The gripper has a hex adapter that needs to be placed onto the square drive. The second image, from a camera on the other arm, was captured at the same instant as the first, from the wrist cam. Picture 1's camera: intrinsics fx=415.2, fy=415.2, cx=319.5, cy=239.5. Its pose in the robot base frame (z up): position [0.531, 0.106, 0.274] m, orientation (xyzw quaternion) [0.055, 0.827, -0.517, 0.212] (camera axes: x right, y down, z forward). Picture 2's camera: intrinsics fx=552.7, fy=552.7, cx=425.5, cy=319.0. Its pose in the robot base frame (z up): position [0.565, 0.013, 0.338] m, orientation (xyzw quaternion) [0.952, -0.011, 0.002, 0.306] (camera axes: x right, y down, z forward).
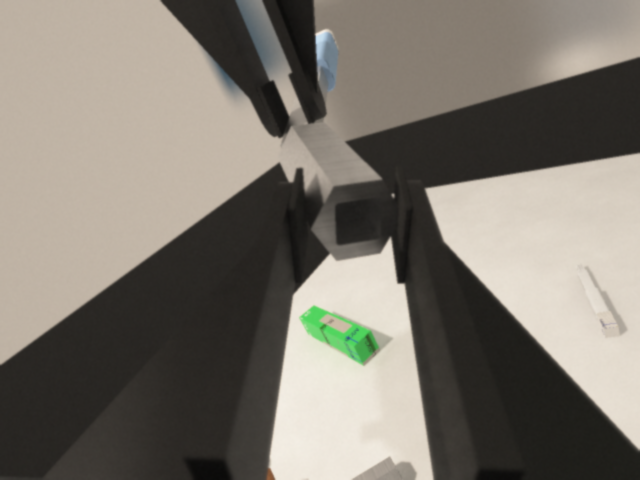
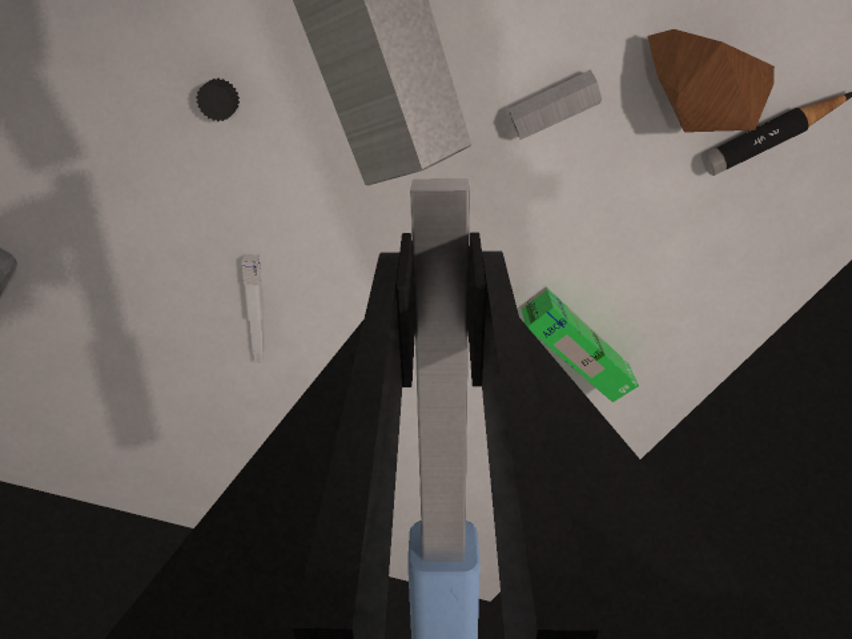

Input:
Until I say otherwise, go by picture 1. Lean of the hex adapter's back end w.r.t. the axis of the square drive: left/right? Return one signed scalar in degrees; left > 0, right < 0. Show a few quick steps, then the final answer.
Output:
Leading end at (309,152)
30 mm back along its center line: (335,188)
If it were straight, that would be at (300,203)
The difference has a component of 30.4 px right
At about 4.04 px/mm, that's 30.4 / 4.04 = 7.5 mm
Its back end leans asin(7.5 / 30) = 14° that way, so its leading end points left
Answer: -14

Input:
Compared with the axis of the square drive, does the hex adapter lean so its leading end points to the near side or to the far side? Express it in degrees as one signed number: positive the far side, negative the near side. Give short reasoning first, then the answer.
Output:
Leading end at (309,152)
30 mm back along its center line: (335,188)
If it were straight, that would be at (300,203)
The difference has a component of 19.0 px to the near side
At about 3.5 px/mm, that's 19.0 / 3.5 = 5.4 mm
Its back end leans asin(5.4 / 30) = 10° that way, so its leading end points to the far side
Answer: +10

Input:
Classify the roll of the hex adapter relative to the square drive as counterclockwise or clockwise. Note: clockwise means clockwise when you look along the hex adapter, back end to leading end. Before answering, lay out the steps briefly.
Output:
Across its leading end, its midline runs from (279,156) to (339,148)
Matched to the square drive, that would run from (282,166) to (337,138)
So it's rolled about 21° clockwise
Answer: Clockwise

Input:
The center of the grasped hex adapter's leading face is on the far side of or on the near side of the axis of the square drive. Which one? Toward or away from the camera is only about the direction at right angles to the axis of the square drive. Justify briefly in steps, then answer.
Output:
Picture 1: leading end at (309,152), square drive at (299,152)
Picture 2: leading end at (415,162), square drive at (440,184)
Let g be the gap along the axis, d the offset away from picture 1's camera, and s the offset to the right in picture 1
s ≈ 3.1 mm
In picture 1 it looks -0.7 mm out along the axis: 0.43 g + 0.9 d - 0.02 s = -0.7
In picture 2 it looks 3.5 mm out along the axis: 0.98 g + 0.17 d + 0.12 s = 3.5
Solving: g = 3.6 mm, d = -2.4 mm
Answer: Near side
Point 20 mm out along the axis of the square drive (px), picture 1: (292,182)
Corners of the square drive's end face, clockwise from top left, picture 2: (412,179), (467,178), (470,190), (409,191)
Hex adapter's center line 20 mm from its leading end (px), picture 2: (369,30)
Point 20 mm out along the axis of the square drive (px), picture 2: (438,49)
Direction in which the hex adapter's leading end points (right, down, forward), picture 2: [0.33, 0.85, 0.41]
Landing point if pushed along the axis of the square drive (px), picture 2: (416,185)
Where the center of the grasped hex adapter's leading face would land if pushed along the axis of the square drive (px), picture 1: (310,147)
